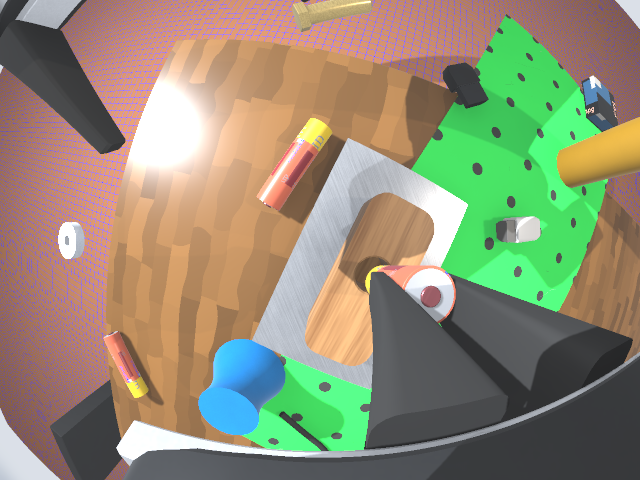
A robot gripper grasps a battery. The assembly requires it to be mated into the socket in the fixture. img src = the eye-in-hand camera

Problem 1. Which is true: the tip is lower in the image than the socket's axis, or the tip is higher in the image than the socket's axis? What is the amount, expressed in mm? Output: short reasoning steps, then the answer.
Tip at (382, 282), socket at (373, 275)
Gap along the axis ≈ 8.3 mm
Pushed straight in, it lands at (379, 279)
Its miss has a component of 3.7 px down in the image
Scale that way ≈ 1.75 px/mm
Offset = 3.7 / 1.75 = 2.1 mm
So: Lower, 2.1 mm
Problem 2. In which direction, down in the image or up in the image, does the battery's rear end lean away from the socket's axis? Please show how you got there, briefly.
Tip at (382, 282)
50 mm back along its center line: (413, 291)
If it were straight, that would be at (411, 312)
The difference has a component of 20.3 px up in the image
At about 2.74 px/mm, that's 20.3 / 2.74 = 7.4 mm
Its rear end leans asin(7.4 / 50) = 9° that way, so its tip points down in the image
So: Up
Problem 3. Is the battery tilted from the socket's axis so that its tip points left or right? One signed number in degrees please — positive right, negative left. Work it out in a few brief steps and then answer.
Tip at (382, 282)
50 mm back along its center line: (413, 291)
If it were straight, that would be at (411, 312)
The difference has a component of 0.9 px right
At about 2.66 px/mm, that's 0.9 / 2.66 = 0.3 mm
Its rear end leans asin(0.3 / 50) = 0° that way
So: 0
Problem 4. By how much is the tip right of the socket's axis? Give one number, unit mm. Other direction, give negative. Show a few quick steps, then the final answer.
Tip at (382, 282), socket at (373, 275)
Gap along the axis ≈ 8.3 mm
Pushed straight in, it lands at (379, 279)
Its miss has a component of 5.6 px right
Scale that way ≈ 1.74 px/mm
Offset = 5.6 / 1.74 = 3.2 mm
So: 3.2
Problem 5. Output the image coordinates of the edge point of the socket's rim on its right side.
(391, 275)
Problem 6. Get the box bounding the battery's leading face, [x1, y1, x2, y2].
[365, 265, 398, 299]
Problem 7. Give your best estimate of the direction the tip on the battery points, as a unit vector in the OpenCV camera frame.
[0.00, 0.06, 1.00]
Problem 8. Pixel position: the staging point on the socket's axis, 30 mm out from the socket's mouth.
(385, 288)
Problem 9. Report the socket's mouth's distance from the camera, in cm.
14.9 cm
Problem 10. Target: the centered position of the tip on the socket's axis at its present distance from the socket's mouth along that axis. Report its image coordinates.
(376, 278)
